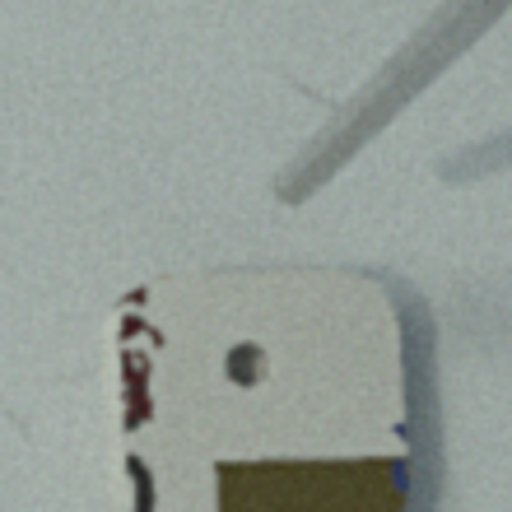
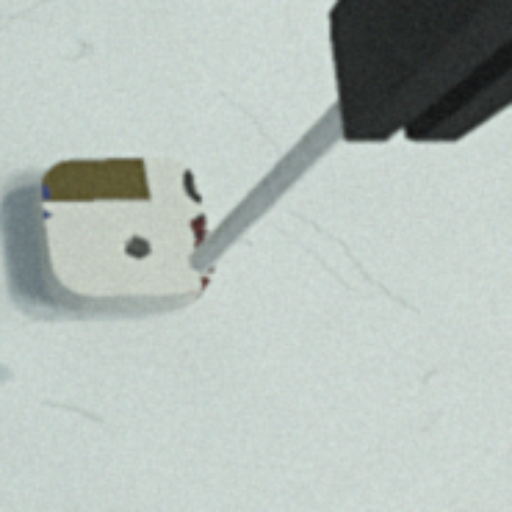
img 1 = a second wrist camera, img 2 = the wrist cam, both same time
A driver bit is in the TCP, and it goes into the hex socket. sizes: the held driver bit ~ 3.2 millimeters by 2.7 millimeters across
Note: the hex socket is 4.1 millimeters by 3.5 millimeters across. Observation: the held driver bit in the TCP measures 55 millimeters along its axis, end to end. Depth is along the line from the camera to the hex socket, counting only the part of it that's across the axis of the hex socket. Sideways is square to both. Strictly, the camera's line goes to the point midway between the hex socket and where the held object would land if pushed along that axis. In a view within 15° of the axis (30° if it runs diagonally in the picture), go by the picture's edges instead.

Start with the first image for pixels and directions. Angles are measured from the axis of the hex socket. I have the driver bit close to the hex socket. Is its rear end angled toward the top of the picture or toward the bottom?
Top
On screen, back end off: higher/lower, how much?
Higher, 8°
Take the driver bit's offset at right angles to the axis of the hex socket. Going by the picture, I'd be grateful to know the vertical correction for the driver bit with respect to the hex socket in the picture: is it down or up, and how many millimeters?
Down, 11 mm
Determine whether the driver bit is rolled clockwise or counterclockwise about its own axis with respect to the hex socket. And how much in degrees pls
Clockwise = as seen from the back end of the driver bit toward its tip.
Unclear from this view: probably between 7° clockwise and 22° counterclockwise. I'd look again from closer, or from another side.
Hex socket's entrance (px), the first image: (249, 365)
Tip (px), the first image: (290, 188)
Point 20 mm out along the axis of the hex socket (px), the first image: (351, 330)
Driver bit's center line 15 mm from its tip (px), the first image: (373, 106)
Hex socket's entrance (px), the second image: (137, 246)
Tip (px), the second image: (199, 262)
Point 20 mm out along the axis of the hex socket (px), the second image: (184, 162)
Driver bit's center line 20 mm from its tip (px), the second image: (267, 193)
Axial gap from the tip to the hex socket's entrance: 15 mm
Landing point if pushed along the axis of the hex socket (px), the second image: (162, 318)
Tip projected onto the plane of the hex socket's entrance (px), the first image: (220, 226)
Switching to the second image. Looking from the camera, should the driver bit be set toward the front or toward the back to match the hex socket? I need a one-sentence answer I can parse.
It should be set toward the back.
